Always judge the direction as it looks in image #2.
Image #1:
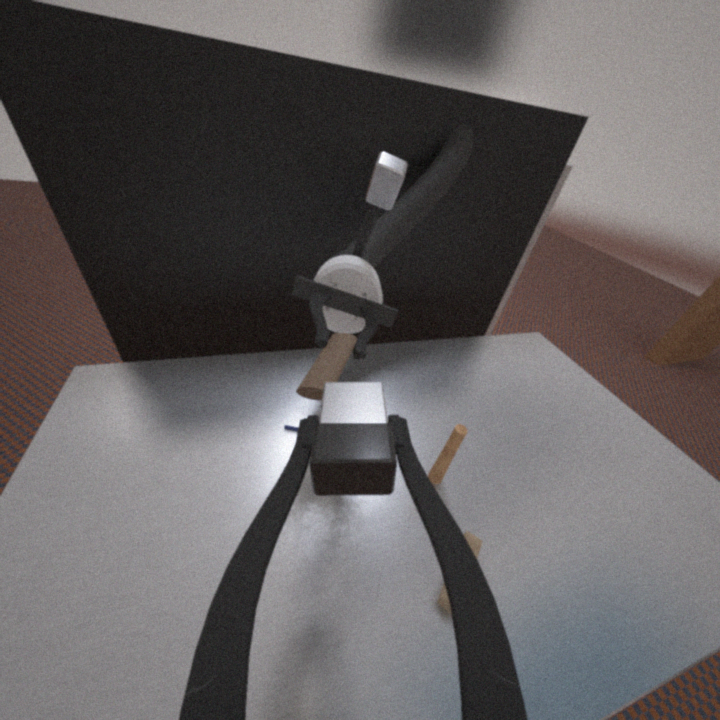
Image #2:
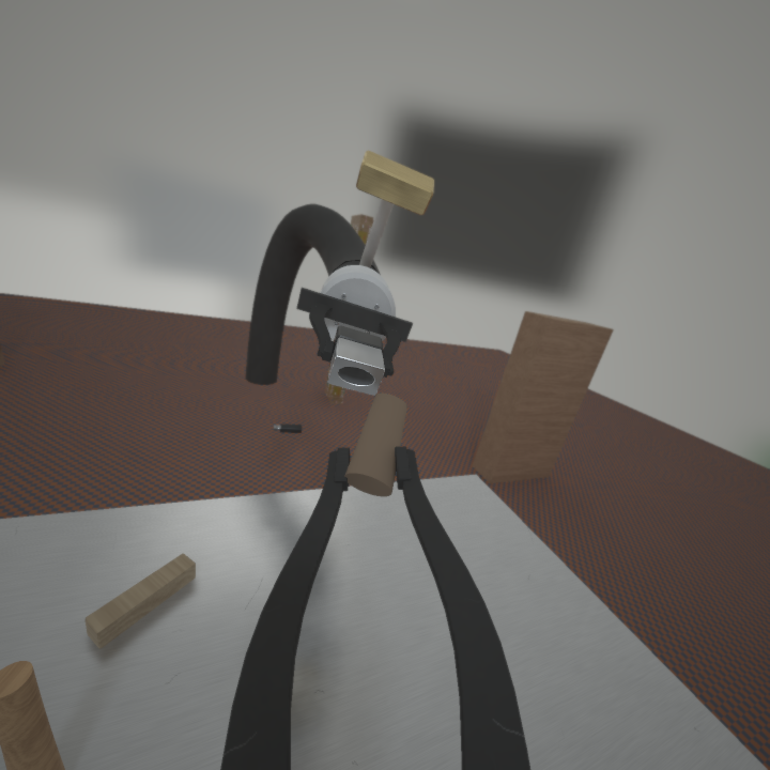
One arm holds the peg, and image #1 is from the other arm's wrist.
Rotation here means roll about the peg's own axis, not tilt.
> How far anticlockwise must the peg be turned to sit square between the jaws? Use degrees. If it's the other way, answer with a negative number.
19

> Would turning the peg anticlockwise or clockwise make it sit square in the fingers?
anticlockwise

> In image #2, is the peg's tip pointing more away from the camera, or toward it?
away
